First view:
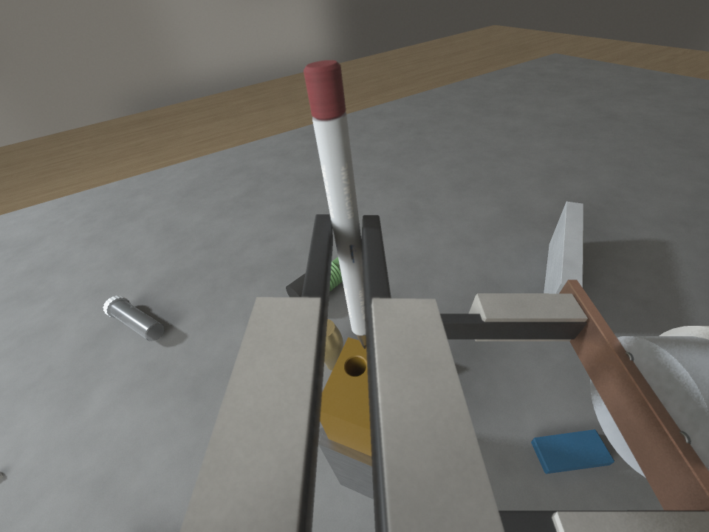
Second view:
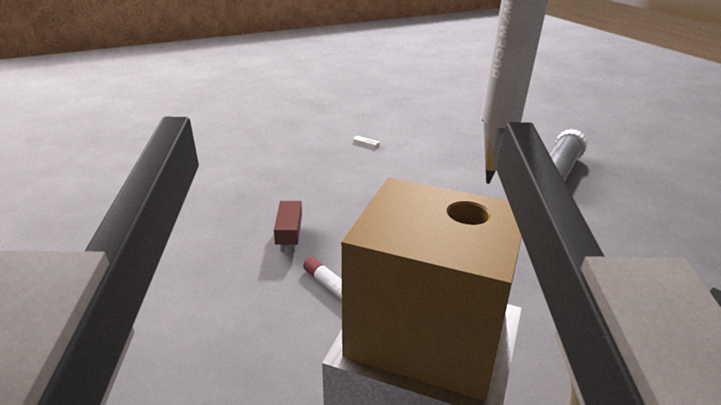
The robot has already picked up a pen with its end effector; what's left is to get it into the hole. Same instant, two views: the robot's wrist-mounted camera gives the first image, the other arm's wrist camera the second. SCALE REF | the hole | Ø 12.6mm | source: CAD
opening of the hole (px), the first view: (355, 365)
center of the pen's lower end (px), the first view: (364, 348)
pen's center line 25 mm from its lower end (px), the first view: (360, 320)
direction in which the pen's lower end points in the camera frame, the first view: [0.11, 0.74, 0.67]
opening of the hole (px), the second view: (468, 212)
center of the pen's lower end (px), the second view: (487, 183)
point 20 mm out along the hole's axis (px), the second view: (476, 155)
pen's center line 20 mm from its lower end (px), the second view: (500, 118)
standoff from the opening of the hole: 14.4 mm
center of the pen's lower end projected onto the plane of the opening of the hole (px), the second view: (481, 224)
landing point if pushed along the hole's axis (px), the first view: (366, 361)
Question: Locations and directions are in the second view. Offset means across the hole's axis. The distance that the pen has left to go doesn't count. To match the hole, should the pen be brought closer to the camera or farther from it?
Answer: Farther
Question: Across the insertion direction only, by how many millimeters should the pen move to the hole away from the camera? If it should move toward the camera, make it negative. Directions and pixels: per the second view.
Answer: +5.8 mm
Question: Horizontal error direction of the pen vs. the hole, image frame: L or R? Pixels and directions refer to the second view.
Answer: R
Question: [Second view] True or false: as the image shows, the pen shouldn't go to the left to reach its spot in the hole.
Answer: False
